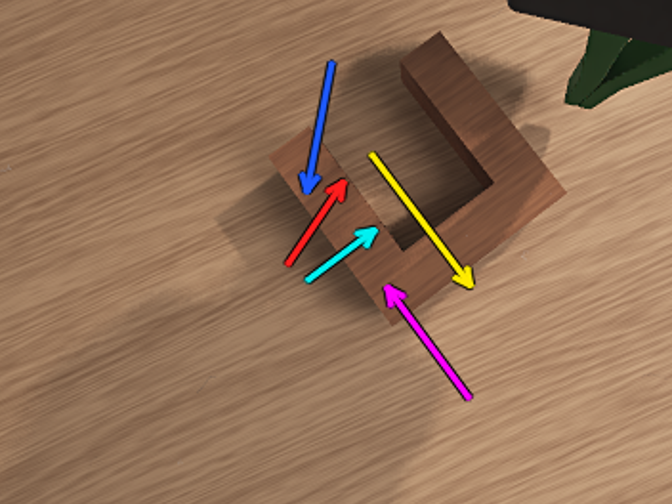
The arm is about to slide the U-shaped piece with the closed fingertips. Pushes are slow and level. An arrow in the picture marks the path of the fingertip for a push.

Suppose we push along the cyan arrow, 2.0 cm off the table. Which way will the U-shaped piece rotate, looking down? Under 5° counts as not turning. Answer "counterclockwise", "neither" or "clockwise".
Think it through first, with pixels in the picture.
The push goes from (307, 279) to (374, 230).
In the picture, it goes mostly right.
The center of mass is at (426, 192).
The push's line passes through the center of mass.
Pushing right, through the center of mass, slides it with almost no turn.
Answer: neither
